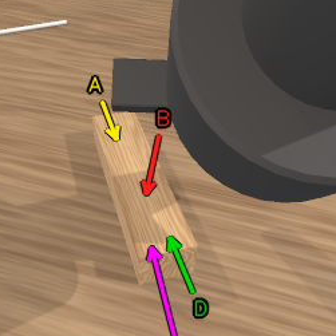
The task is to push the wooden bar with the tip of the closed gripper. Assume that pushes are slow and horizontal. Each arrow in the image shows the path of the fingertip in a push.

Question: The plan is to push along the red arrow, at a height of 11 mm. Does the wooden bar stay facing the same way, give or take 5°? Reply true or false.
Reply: true
